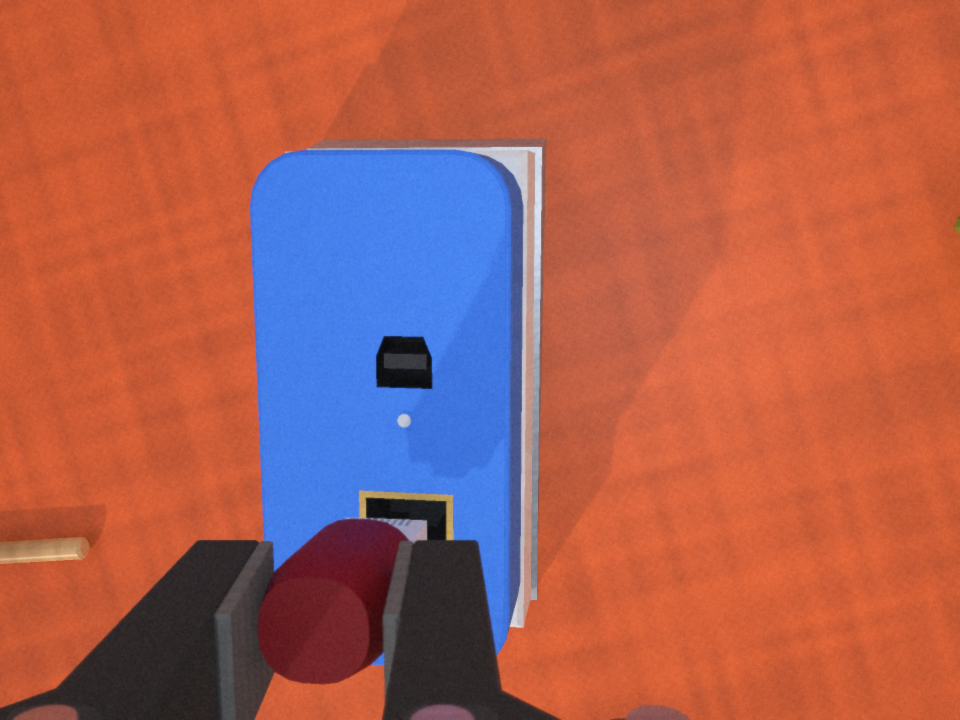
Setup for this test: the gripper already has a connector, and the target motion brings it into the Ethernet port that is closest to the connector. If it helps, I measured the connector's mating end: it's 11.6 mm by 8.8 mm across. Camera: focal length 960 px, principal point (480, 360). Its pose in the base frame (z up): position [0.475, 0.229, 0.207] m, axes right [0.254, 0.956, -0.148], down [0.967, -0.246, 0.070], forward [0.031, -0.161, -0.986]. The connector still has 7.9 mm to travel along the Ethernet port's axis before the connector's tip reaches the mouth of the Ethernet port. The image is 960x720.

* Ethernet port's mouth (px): (406, 522)
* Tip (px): (387, 541)
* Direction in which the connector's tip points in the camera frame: [0.11, -0.06, 0.99]
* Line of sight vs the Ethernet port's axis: 24 degrees
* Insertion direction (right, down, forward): [0.15, -0.17, 0.97]
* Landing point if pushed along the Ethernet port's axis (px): (399, 522)
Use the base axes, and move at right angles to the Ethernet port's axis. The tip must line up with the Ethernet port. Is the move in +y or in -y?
+y
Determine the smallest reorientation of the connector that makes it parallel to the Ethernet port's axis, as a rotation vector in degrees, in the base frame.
[4, 6, 0]
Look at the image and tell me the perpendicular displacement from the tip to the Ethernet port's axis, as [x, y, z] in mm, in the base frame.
[0.3, 0.9, 0.0]
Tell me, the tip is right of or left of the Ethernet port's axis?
Left
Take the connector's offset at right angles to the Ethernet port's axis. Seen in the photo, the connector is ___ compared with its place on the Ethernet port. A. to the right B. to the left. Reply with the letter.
B
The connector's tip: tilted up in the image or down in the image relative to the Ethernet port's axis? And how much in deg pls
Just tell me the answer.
6 degrees down
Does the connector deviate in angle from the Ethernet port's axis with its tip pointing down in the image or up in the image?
Down
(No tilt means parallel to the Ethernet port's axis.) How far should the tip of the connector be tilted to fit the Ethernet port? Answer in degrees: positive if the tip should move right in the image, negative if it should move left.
+2°
